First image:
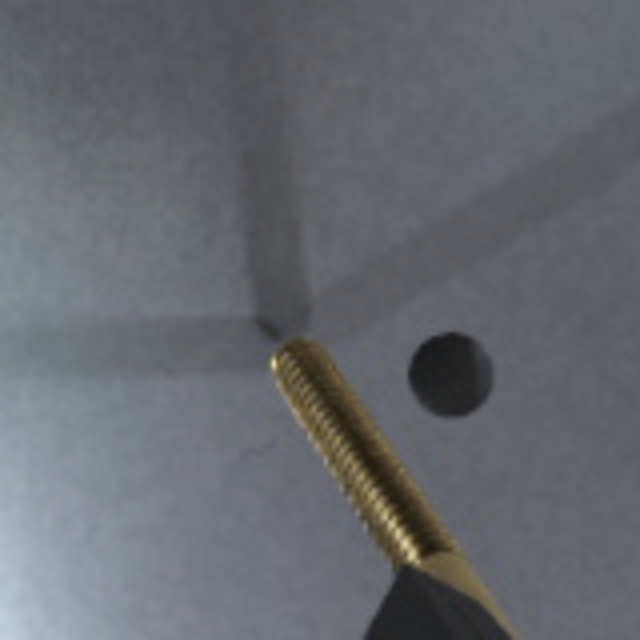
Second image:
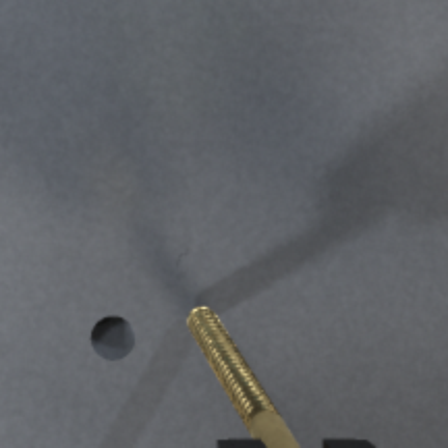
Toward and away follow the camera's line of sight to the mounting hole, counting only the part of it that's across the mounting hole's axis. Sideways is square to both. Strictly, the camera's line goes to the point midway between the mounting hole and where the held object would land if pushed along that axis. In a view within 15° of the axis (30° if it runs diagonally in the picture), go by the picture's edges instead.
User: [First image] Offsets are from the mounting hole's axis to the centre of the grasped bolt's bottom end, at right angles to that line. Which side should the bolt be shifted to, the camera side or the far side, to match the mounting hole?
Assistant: The far side, 6.1 mm.

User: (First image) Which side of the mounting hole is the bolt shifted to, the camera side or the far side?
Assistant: The camera side, 6.1 mm.

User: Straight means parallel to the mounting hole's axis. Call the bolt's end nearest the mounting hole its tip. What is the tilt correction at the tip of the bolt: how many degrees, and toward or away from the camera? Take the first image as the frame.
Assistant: 3° away from the camera

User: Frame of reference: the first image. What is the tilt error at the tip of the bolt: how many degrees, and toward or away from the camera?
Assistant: 3° toward the camera

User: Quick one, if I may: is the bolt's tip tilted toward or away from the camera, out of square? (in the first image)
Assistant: Toward

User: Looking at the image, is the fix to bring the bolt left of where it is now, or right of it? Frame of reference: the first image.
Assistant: The fix is to bring it right.
